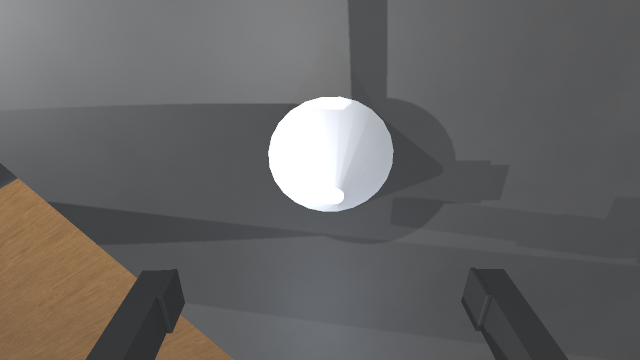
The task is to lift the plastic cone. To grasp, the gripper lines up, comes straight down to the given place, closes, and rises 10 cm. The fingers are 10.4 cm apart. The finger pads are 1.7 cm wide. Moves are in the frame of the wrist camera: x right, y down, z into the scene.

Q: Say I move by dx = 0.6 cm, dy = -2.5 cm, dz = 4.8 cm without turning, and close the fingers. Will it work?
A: No
